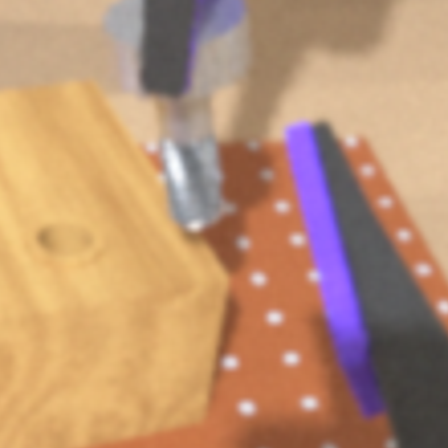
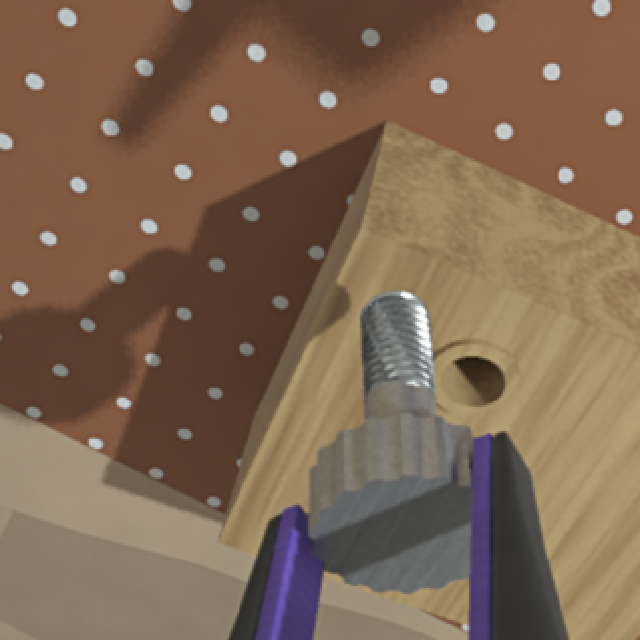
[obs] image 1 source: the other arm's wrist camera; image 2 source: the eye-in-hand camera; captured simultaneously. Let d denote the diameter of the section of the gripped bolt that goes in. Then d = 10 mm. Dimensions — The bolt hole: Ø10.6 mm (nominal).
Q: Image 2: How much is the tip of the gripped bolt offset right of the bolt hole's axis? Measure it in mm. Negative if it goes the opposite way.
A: -13
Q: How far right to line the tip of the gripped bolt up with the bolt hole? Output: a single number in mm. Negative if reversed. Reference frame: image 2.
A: 13
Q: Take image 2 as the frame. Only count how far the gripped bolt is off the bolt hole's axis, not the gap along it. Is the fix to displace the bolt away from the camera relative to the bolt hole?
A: Yes
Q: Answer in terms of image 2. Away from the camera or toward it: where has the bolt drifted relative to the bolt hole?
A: Toward it
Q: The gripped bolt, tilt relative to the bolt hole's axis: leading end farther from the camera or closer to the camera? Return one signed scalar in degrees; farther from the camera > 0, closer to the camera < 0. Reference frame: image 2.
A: -8
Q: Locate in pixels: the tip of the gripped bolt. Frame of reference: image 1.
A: (195, 212)
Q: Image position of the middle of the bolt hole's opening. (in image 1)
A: (65, 238)
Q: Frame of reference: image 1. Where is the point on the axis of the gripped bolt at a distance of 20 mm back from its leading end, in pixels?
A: (185, 118)
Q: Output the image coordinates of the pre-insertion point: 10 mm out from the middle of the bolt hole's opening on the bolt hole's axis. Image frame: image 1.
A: (68, 196)
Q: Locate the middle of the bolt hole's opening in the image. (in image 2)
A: (473, 382)
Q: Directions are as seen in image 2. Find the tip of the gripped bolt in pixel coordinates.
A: (394, 315)
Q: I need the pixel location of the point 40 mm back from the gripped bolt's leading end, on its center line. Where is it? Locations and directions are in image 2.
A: (408, 536)
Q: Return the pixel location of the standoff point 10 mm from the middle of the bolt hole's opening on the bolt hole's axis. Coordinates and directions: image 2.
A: (470, 419)
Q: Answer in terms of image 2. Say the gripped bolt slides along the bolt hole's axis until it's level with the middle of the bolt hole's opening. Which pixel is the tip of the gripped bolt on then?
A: (403, 265)
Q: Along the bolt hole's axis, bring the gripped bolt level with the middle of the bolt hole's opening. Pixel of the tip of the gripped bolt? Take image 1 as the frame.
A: (186, 271)
